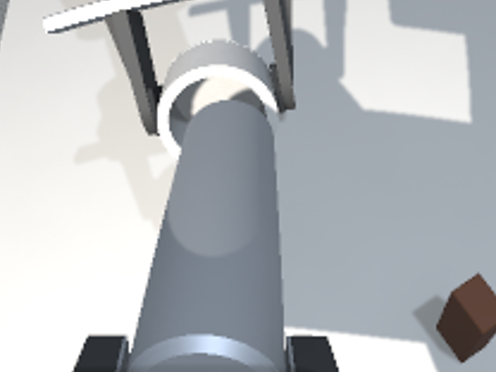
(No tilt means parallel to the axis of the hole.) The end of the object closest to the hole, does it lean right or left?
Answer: It leans right.
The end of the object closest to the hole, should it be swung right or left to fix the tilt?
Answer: It should be swung left.
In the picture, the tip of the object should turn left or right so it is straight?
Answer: left
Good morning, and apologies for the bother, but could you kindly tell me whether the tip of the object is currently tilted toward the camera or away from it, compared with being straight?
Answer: Away
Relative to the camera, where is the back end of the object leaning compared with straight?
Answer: Toward the camera
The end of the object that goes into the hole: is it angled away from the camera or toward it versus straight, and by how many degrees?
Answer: Away from the camera, 4°
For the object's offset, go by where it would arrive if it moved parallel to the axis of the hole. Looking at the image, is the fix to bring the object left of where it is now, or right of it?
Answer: The fix is to bring it left.
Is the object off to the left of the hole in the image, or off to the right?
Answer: It's off to the right.
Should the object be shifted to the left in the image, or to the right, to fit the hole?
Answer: It should be shifted to the left.
